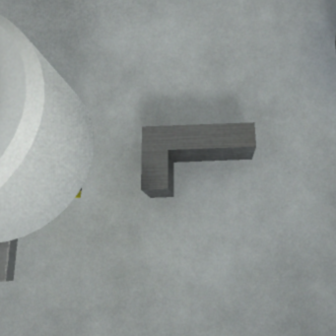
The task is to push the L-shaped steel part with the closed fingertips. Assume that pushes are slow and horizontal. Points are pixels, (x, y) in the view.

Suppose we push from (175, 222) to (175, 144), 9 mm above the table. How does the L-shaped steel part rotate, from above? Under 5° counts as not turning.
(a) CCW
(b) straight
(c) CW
c

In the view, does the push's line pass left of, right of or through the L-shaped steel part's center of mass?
Left of it

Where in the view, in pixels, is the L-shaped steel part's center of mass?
(189, 151)
